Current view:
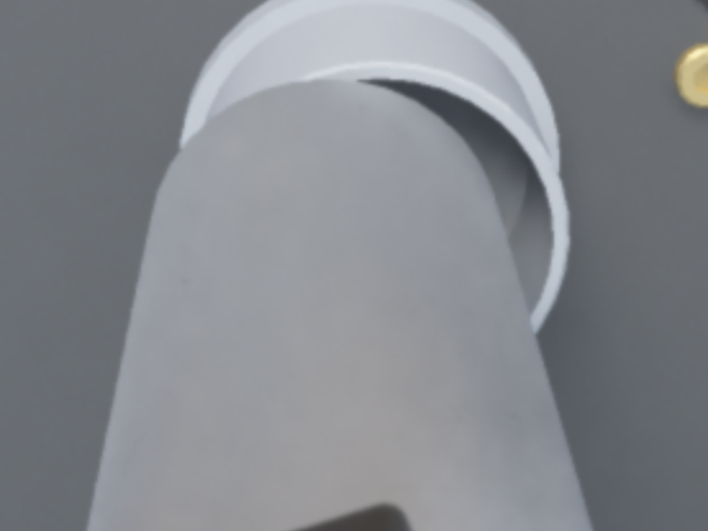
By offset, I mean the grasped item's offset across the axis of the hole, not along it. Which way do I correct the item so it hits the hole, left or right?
right

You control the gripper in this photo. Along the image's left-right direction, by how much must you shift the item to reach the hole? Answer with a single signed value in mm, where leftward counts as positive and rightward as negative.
-5 mm

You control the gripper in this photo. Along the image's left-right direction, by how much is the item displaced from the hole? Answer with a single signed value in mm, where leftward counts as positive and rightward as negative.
+5 mm

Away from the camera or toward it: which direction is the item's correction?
Away from the camera.

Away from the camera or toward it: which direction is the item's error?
Toward the camera.

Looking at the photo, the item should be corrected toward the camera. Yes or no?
No
